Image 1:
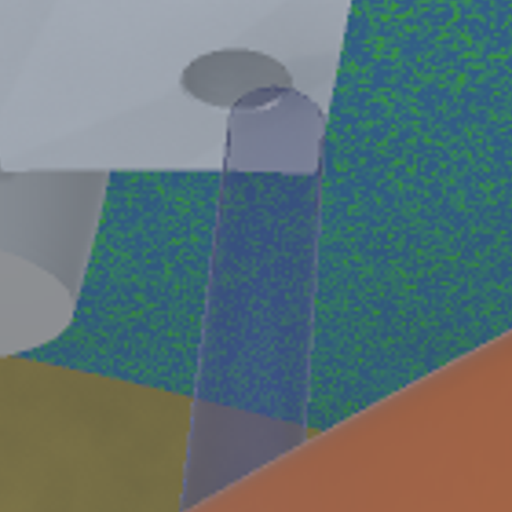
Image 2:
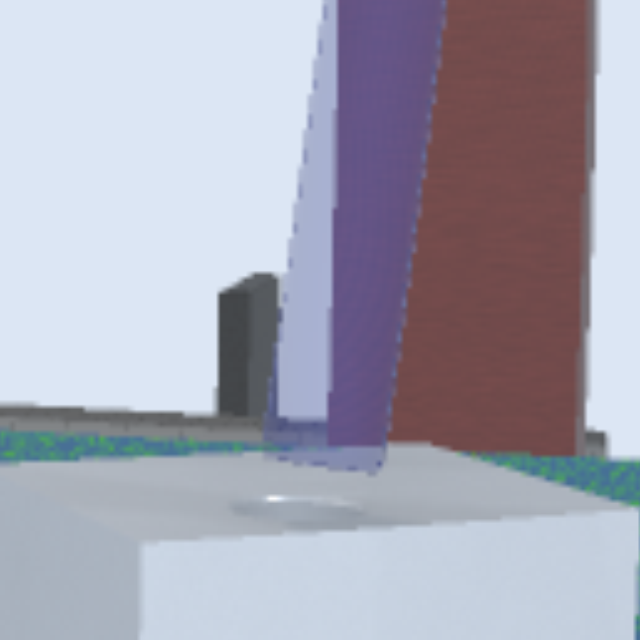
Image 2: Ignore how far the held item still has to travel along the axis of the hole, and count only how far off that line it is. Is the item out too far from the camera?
No
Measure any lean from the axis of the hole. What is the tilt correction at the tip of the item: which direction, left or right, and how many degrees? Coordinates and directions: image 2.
Right, 6.5°
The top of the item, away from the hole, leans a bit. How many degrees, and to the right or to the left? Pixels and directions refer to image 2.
6.5° to the right
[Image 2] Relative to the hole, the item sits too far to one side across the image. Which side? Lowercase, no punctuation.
right
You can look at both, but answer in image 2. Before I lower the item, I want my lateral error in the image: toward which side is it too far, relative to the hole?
The right.
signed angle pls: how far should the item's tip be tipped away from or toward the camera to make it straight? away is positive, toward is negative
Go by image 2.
+8.2°
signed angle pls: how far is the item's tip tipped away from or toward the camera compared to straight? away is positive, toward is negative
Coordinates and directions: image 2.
-8.2°
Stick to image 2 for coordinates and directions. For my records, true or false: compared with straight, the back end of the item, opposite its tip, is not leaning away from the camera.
False
